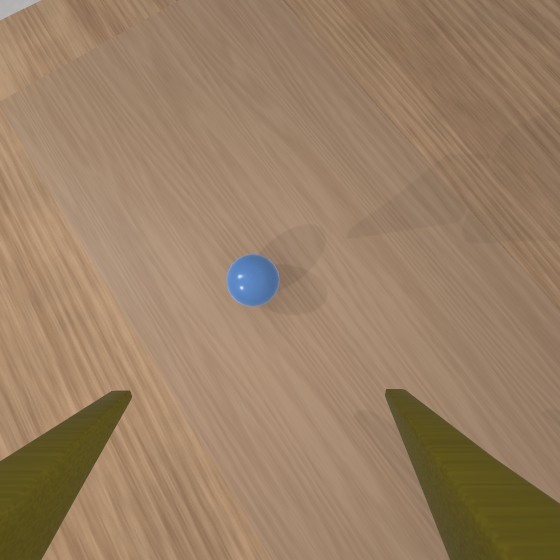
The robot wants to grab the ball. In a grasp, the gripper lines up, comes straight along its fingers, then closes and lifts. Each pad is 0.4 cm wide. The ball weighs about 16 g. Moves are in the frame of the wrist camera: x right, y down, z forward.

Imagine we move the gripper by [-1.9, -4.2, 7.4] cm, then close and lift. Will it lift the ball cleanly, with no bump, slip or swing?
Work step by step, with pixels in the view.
Open fingertips: [168, 283] and [311, 282]
Their height above the table: 1.9 cm
Way in: clear.
The fingers overlap it by 1.6 cm from their tips.
Width at the pads: 3.6 cm
Once gripped, the pads press on it about 15° from head-on.
Weight: about 16 g
Center of mass: [253, 280]
The pads can hold that.
Answer: Yes

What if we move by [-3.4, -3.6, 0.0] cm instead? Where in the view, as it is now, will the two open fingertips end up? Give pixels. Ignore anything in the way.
[44, 301] and [297, 299]

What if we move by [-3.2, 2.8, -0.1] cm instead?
[48, 467] and [304, 466]

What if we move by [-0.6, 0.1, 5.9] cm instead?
[178, 352] and [336, 351]

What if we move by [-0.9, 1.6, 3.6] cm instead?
[154, 391] and [339, 390]
